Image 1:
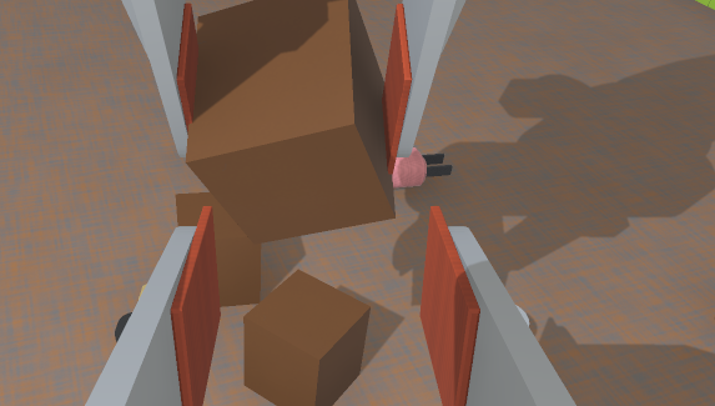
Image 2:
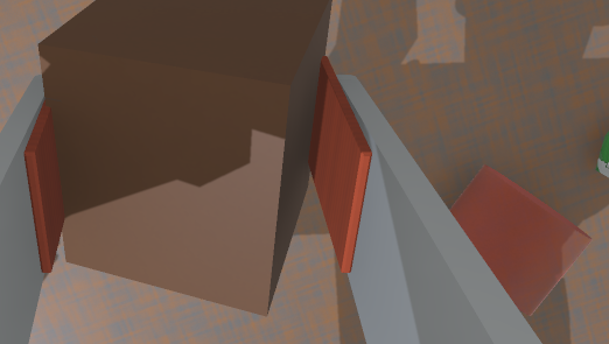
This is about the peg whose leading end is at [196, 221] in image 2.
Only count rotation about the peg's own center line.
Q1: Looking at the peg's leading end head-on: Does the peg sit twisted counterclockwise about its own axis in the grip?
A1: Yes
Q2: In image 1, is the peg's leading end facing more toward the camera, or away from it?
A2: Toward
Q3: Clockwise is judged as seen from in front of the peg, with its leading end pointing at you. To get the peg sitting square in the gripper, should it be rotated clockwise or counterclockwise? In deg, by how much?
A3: Clockwise, 20 degrees
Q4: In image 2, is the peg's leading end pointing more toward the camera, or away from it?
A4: Away
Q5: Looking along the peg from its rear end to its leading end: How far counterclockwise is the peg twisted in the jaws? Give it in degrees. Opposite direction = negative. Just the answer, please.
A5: -20
